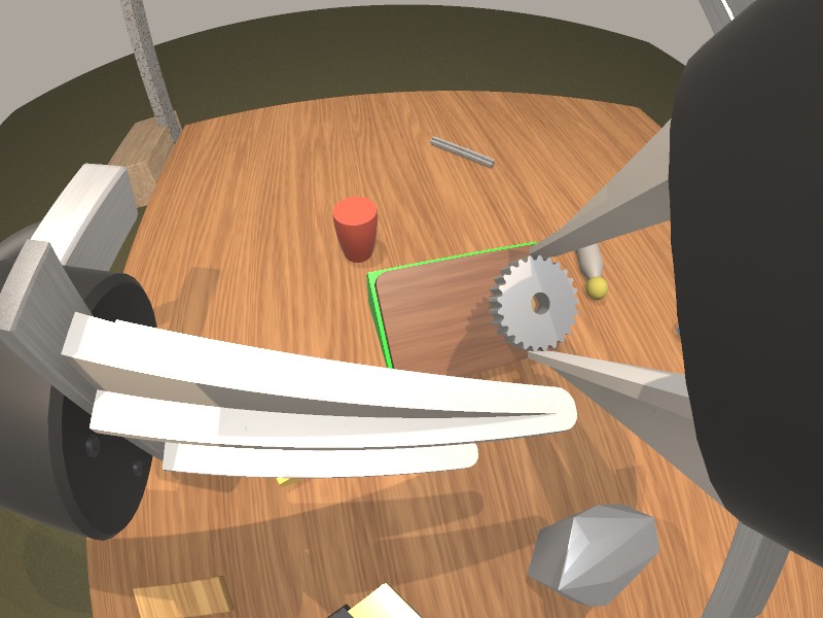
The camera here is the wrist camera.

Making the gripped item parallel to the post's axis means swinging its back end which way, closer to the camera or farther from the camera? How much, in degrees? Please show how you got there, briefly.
If it were straight, the gripped item would be seen about 29° from end-on
It's seen about 29° from end-on
Its back end leans 29 - 29 = 0°
=> 0 degrees

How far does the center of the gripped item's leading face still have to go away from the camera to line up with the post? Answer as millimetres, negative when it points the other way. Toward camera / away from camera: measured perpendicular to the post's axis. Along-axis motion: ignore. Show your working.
Leading end at (529, 304), post at (527, 304)
Gap along the axis ≈ 20.3 mm
Pushed straight on, it lands at (509, 305)
Its miss has a component of 18.7 px closer to the camera
Scale that way ≈ 1.81 px/mm
Offset = 18.7 / 1.81 = 10.3 mm
=> 10.3
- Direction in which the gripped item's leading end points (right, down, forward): [-0.19, 0.02, 0.98]
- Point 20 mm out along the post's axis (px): (549, 303)
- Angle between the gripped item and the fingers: 8 degrees
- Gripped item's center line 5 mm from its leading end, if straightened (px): (535, 303)
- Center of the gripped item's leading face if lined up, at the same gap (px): (549, 303)
